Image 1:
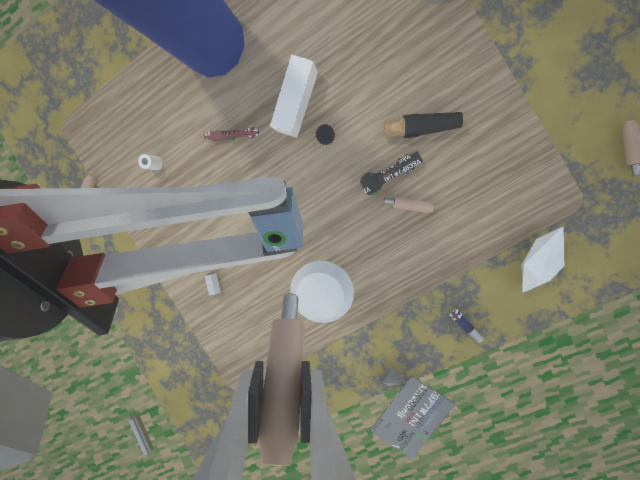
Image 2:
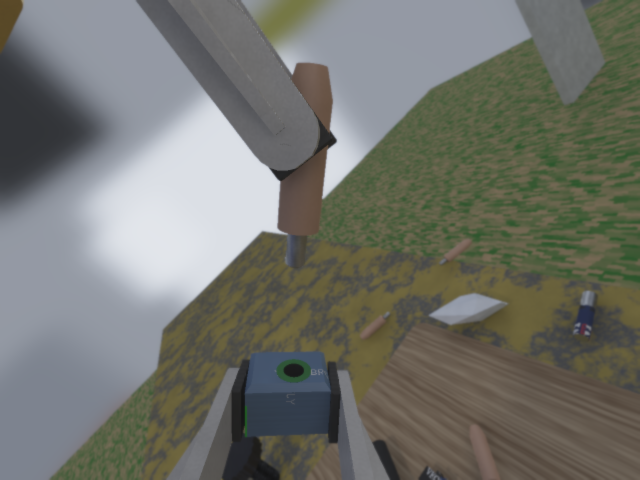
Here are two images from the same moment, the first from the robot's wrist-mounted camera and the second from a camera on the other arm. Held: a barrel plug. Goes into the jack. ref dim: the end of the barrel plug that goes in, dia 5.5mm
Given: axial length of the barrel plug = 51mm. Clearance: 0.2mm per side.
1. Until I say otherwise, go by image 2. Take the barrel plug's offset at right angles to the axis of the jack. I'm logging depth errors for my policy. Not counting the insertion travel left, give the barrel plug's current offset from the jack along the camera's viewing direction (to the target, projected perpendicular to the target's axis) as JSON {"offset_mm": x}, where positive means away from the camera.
{"offset_mm": 8}
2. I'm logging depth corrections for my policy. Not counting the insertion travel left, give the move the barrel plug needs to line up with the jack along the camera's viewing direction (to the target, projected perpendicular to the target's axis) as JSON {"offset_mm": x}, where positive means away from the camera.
{"offset_mm": -8}
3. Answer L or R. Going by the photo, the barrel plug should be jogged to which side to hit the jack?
R
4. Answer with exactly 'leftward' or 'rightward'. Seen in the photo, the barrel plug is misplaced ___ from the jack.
leftward
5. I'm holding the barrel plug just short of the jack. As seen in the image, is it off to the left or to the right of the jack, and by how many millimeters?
To the left, 1 mm
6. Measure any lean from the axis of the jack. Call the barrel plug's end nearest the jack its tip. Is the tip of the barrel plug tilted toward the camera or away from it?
away
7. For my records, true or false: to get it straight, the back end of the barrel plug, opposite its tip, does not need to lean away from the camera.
False
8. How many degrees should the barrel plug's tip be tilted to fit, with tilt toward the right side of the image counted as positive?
2.7°
